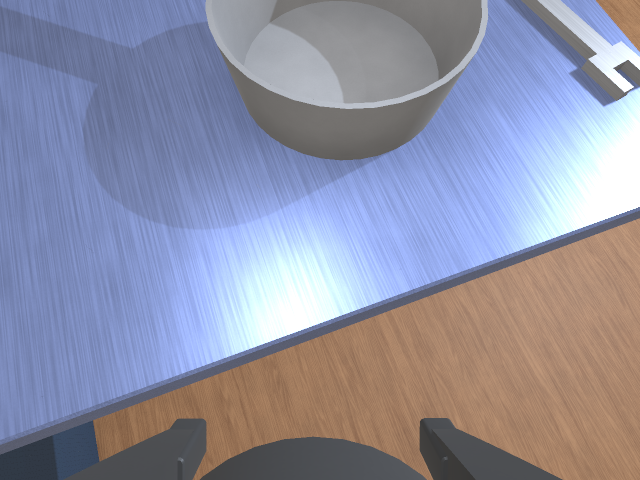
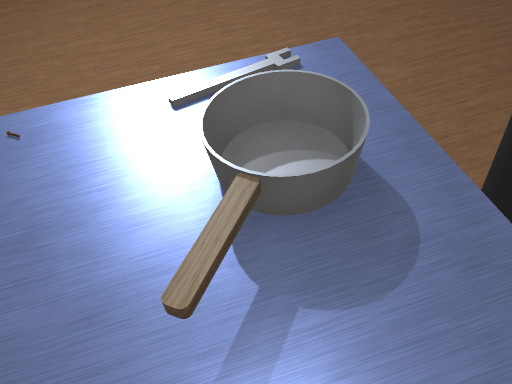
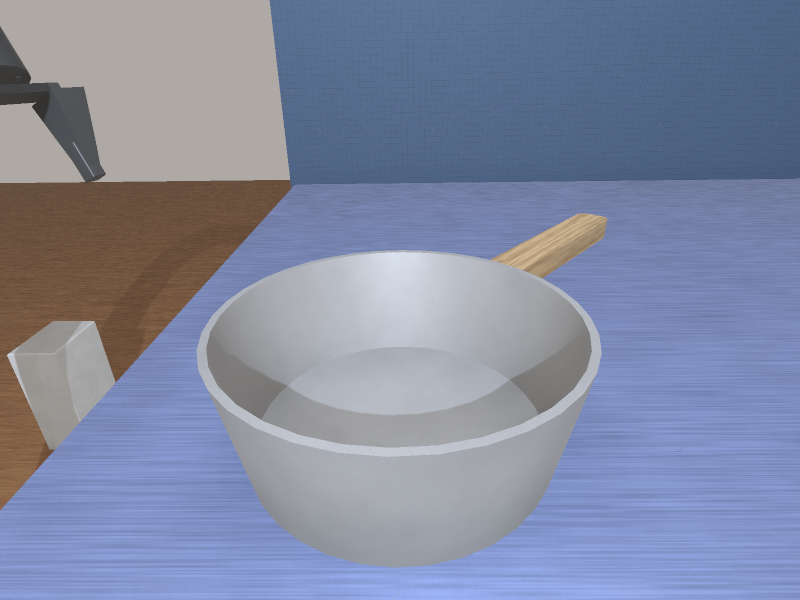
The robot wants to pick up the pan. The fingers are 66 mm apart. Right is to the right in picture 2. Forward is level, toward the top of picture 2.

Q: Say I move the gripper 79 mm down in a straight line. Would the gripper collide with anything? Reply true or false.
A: false
